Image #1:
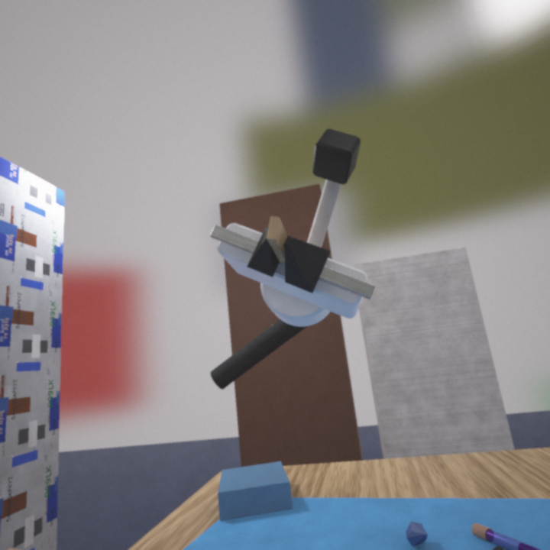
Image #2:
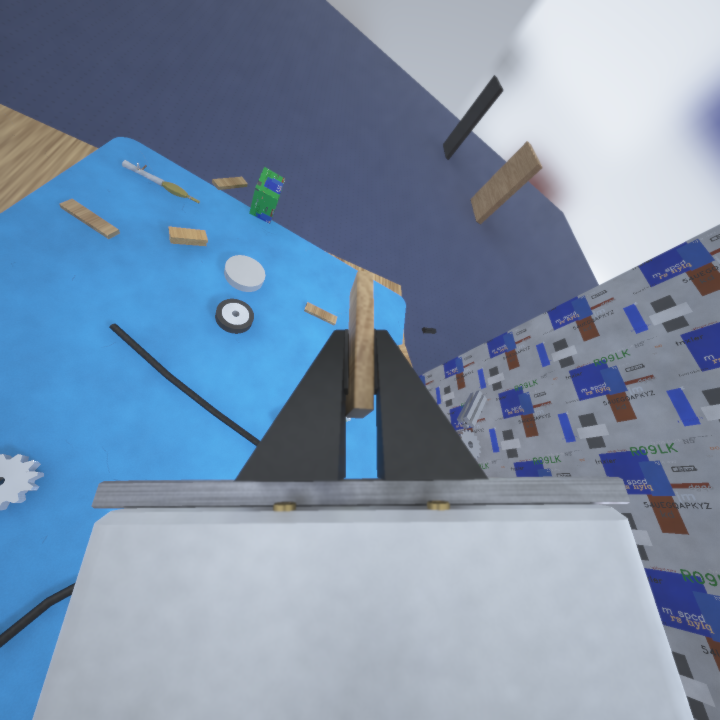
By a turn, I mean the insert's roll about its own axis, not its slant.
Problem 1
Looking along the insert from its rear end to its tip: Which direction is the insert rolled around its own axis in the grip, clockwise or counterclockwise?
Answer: Clockwise
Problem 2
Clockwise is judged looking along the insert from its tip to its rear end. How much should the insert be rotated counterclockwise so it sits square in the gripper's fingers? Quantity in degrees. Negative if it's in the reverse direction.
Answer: -14
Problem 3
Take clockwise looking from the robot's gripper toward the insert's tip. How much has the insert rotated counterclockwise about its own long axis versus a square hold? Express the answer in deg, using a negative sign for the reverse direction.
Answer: -14
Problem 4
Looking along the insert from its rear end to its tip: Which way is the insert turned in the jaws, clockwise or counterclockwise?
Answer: Clockwise
